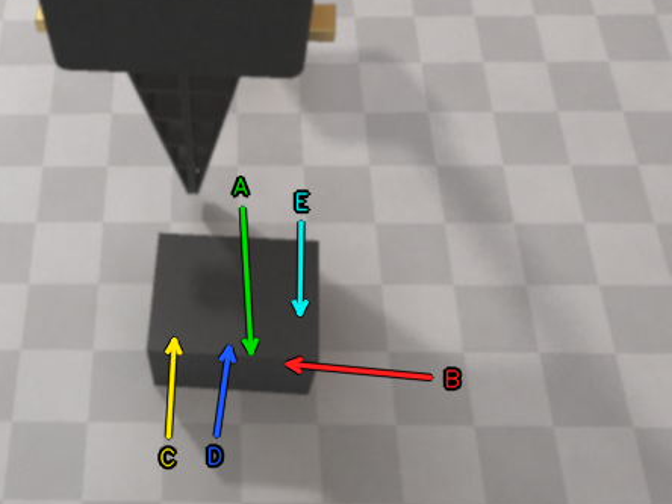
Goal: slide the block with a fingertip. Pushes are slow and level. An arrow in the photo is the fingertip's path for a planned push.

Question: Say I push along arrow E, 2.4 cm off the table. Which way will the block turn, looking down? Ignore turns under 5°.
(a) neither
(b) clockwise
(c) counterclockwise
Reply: b
